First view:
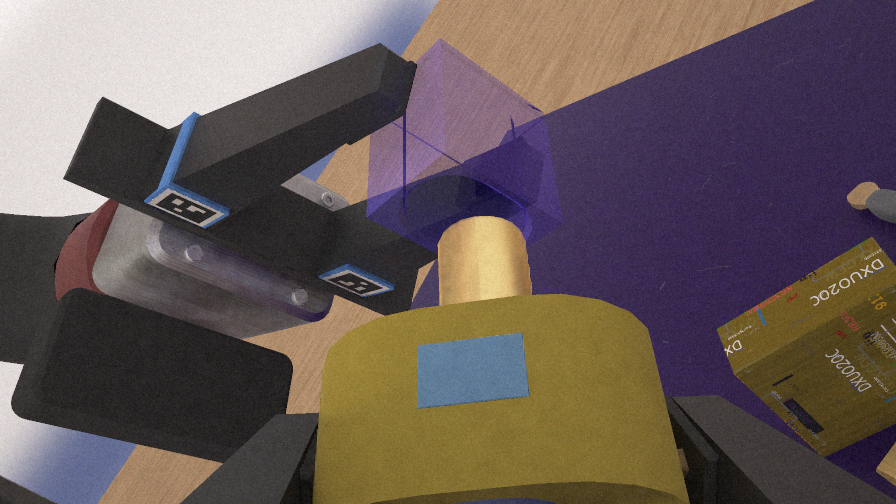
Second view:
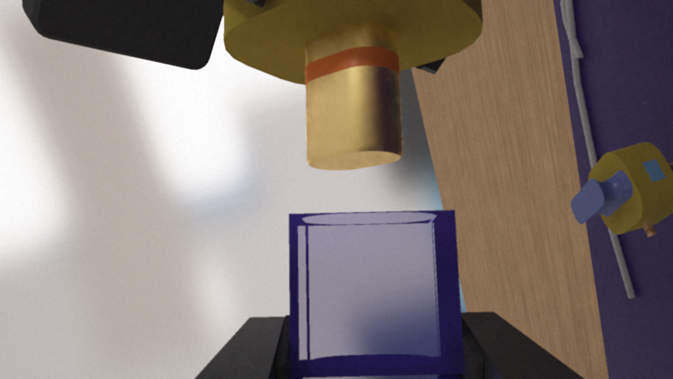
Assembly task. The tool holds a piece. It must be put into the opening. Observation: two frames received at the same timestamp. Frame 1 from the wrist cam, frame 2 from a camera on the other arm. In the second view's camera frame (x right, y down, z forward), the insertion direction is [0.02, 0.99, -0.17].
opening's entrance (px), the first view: (466, 220)
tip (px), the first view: (484, 255)
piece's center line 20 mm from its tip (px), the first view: (493, 361)
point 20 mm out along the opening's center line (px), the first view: (472, 311)
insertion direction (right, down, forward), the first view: [-0.04, -0.79, 0.61]
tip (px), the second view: (353, 161)
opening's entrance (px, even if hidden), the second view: (368, 218)
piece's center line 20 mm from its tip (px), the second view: (351, 71)
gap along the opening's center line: 13 mm
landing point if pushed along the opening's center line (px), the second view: (355, 222)
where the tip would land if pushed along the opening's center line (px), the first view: (479, 198)

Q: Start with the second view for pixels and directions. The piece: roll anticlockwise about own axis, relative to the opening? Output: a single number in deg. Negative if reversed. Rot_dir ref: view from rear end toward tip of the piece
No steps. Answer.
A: -38

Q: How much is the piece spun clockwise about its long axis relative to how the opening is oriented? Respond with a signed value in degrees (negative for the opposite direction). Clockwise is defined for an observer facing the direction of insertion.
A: 38

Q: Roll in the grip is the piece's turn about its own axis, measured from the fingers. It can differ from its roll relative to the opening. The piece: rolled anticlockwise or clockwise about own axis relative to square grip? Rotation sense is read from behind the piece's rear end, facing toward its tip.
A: anticlockwise

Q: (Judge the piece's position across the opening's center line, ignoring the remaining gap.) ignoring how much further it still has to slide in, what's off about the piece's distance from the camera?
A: it's too far

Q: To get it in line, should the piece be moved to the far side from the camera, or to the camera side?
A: To the camera side, 6 mm.
